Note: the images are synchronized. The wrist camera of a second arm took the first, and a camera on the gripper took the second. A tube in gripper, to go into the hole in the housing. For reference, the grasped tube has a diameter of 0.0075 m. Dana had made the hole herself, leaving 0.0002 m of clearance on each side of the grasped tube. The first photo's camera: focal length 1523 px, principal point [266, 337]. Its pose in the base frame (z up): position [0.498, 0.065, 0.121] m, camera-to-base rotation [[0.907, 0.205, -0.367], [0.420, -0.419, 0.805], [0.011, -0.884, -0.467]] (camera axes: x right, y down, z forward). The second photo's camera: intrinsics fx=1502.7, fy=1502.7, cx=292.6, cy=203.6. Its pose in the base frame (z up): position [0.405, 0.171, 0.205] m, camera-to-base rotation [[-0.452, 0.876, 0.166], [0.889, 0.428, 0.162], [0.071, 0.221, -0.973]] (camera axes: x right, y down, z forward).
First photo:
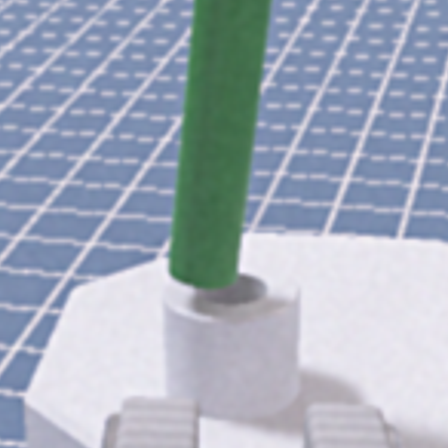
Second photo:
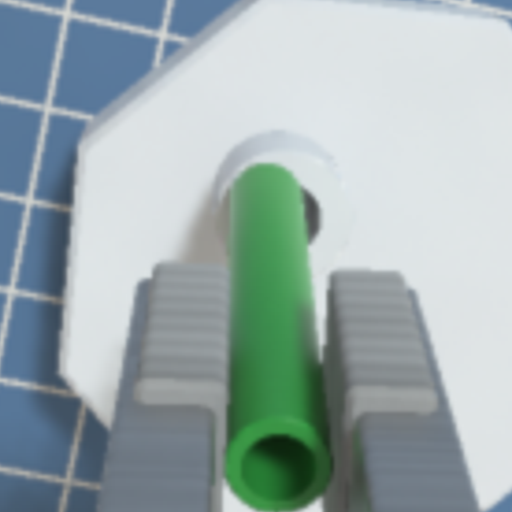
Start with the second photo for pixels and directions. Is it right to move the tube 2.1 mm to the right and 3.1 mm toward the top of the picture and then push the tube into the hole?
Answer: No. That move goes the wrong way. Swing the tube's tail end 2.2 degrees to the right and 6.2 degrees toward the top of the picture, pivoting on its tip. Move the tube 2.1 mm to the right and 3.1 mm toward the bottom of the picture. Then push it straight in.
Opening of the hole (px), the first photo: [231, 288]
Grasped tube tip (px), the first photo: [202, 272]
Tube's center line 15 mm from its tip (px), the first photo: [217, 139]
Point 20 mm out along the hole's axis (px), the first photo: [231, 109]
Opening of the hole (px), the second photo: [284, 219]
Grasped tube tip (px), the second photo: [266, 197]
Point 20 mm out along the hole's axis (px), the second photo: [298, 268]
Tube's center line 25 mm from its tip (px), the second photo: [270, 288]
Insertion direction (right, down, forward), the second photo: [-0.07, -0.22, 0.97]
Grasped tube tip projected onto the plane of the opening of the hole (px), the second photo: [264, 191]
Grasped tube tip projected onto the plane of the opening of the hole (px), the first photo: [202, 297]

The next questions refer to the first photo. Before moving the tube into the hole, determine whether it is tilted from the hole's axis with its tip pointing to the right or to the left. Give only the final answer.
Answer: Left

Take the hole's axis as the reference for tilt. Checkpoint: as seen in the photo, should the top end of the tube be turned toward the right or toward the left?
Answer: left
